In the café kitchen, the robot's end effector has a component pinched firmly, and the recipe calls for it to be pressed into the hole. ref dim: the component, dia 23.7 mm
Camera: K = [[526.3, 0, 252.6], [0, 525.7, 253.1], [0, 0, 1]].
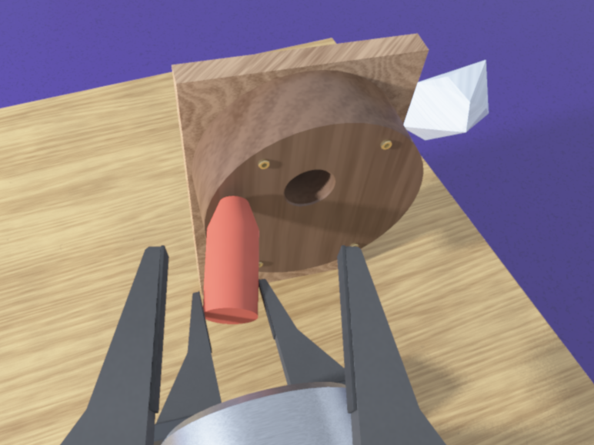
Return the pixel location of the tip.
(234, 203)

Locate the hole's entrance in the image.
(309, 188)

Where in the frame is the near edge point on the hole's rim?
(305, 172)

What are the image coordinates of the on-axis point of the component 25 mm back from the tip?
(232, 252)

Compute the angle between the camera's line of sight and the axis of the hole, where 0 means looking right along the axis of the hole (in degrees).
52.6

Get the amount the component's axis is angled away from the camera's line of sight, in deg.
60.7

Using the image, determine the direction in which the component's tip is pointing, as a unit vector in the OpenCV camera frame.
[0.02, -0.91, 0.40]

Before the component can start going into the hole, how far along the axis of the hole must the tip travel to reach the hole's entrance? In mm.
3.4 mm

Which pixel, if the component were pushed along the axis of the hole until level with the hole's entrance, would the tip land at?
(232, 198)

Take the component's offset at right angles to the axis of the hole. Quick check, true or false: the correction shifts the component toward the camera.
False

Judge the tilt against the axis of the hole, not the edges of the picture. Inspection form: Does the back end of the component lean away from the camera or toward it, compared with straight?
The back end leans 6.6° away from the camera.

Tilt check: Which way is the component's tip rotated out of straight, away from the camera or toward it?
The tip is rotated 6.6° toward the camera.

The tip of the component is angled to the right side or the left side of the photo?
It is angled to the right side.

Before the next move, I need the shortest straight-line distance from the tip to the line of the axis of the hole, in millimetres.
38.2
